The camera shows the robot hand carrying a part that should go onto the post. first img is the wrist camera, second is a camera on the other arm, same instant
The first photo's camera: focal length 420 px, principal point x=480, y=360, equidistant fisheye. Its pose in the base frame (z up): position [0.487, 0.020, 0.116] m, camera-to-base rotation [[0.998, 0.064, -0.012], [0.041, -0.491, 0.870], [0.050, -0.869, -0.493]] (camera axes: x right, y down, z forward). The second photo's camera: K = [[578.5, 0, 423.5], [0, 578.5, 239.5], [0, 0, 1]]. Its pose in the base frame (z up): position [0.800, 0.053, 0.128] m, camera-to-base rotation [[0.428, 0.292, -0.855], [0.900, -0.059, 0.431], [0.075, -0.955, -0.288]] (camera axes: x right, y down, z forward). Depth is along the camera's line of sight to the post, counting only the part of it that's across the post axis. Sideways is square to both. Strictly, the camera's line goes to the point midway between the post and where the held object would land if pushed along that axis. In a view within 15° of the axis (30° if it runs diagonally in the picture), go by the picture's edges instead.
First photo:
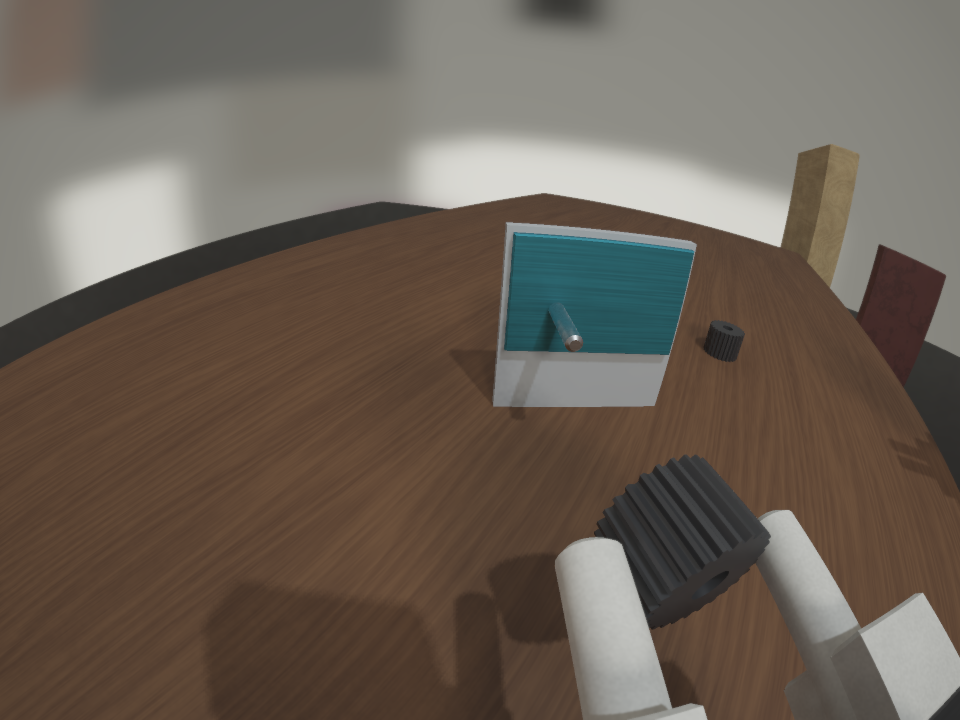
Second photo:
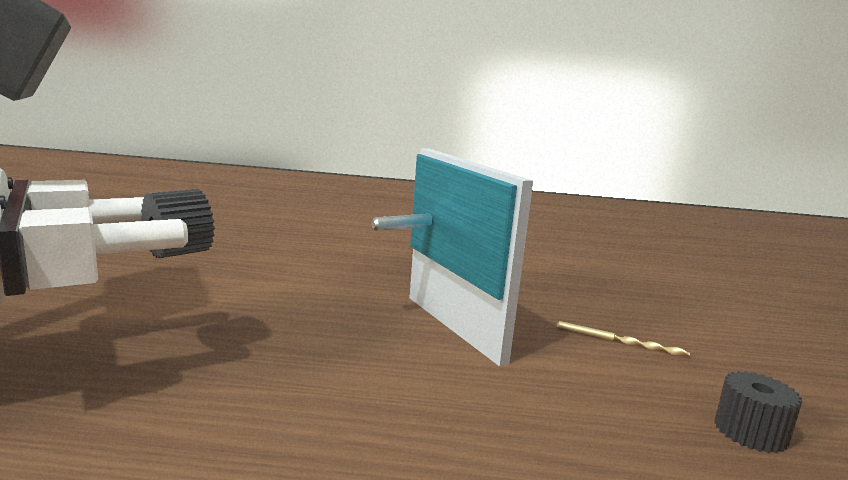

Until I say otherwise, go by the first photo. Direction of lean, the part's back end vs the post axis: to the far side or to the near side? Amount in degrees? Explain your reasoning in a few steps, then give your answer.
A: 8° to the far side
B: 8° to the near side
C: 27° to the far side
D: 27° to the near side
If it were straight, the part would be seen about 56° from end-on
It's seen about 64° from end-on
Its back end leans 64 - 56 = 8° to the far side, so its leading end points to the near side
So: A
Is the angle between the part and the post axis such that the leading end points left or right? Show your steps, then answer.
Leading end at x=654, y=506
20 mm back along its center line: x=706, y=579
If it were straight, that would be at x=687, y=585
The difference has a component of 19.4 px right
At about 5.41 px/mm, that's 19.4 / 5.41 = 3.6 mm
Its back end leans asin(3.6 / 20) = 10° that way, so its leading end points left
So: left
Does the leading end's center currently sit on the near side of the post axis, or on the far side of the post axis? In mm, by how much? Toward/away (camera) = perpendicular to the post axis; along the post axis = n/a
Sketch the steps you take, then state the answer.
The first photo: leading end at x=654, y=506, post at x=575, y=345
The second photo: leading end at x=201, y=219, post at x=373, y=224
Let g be the gap along the axis, d the offset away from the first photo's camera, and s the offset to the right in the first photo
s ≈ 0.6 mm
In the first photo it looks 38.1 mm out along the axis: 0.52 g + 0.85 d = 38.1
In the second photo it looks 78.8 mm out along the axis: 0.9 g - 0.12 d - 0.41 s = 78.8
Solving: g = 86.7 mm, d = -8.2 mm
So: 8.2 mm to the near side
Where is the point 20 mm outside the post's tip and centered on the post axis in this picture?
x=588, y=372
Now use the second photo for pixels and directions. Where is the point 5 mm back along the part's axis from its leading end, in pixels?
x=190, y=221
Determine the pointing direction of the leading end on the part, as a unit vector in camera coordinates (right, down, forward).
[0.73, -0.15, 0.67]
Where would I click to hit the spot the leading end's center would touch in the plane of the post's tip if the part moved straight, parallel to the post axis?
x=370, y=209
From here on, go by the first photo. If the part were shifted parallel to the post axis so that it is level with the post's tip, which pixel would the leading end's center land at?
x=567, y=327
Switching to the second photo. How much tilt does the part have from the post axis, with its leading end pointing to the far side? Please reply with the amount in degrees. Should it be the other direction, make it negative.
12
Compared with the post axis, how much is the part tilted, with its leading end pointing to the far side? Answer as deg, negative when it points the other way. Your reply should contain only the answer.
12
